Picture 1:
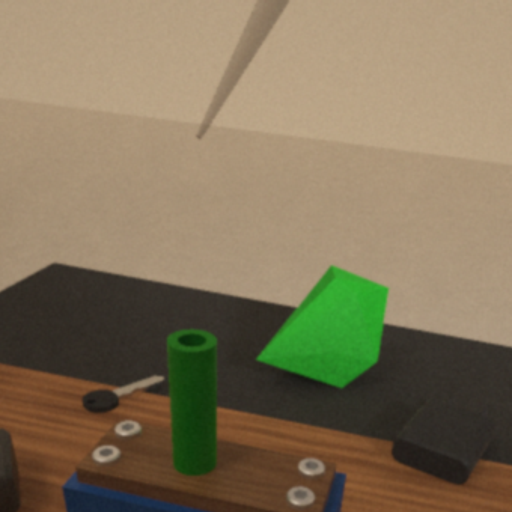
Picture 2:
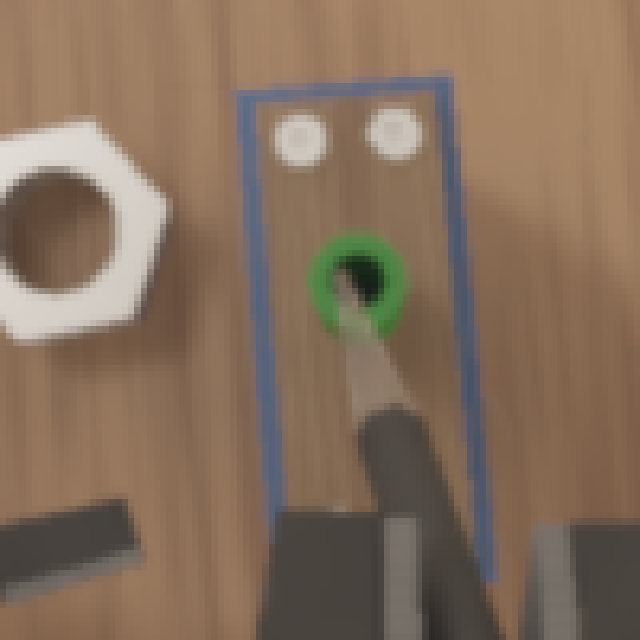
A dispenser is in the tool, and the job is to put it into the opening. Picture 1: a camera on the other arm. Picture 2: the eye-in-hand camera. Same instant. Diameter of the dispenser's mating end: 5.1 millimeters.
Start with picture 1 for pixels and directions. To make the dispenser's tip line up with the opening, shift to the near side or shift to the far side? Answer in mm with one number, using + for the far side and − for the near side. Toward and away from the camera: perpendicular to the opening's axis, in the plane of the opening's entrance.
+3
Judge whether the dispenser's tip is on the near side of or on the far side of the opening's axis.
Near side
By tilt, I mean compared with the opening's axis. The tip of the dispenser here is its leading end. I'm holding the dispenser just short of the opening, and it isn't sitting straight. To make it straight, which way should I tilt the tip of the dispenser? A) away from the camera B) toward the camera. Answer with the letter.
B
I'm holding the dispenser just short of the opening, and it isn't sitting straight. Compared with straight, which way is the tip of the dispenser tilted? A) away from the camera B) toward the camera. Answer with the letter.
A
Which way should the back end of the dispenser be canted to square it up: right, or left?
It should be canted left.
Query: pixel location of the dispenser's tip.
[198, 137]
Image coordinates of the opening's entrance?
[192, 340]
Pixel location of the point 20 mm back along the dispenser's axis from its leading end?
[259, 25]
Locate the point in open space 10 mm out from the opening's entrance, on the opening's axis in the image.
[191, 296]
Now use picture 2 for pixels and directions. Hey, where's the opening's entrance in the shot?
[357, 281]
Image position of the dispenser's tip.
[338, 275]
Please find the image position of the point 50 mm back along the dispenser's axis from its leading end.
[434, 562]
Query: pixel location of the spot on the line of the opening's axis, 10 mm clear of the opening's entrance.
[356, 273]
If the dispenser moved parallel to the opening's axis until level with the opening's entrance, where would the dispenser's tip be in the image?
[345, 307]
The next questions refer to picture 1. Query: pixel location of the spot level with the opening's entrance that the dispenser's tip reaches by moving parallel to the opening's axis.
[201, 345]
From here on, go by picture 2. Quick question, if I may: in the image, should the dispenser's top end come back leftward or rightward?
It should come back 9° leftward.
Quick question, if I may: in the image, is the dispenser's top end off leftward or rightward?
It is off 9° rightward.
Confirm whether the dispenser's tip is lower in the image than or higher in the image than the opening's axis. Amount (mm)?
Lower, 3 mm
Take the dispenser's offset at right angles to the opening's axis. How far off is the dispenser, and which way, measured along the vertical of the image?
3 mm toward the bottom
